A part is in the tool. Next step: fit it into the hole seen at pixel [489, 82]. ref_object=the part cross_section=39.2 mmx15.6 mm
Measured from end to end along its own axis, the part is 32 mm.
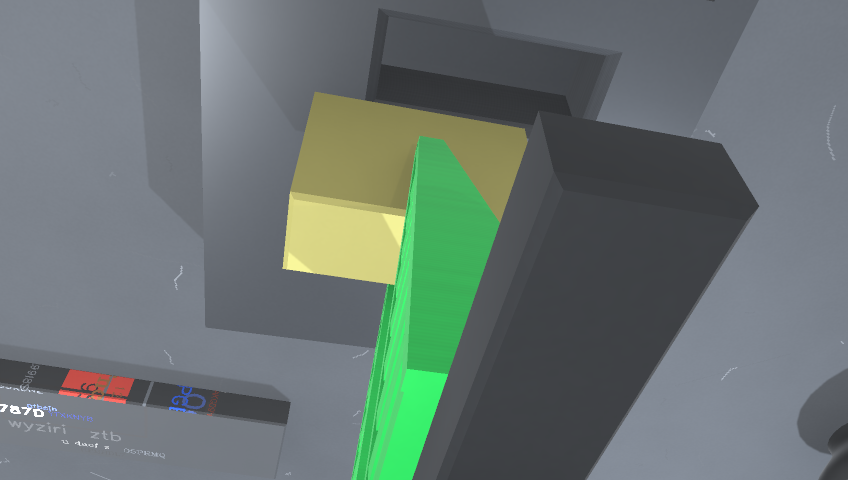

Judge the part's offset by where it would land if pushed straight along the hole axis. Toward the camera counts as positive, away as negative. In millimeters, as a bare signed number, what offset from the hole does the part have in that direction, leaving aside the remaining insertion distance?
-10

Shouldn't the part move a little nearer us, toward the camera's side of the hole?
Yes

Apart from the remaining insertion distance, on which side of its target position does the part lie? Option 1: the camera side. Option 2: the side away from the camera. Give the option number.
2

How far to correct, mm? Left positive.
-15 mm

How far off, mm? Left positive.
15 mm
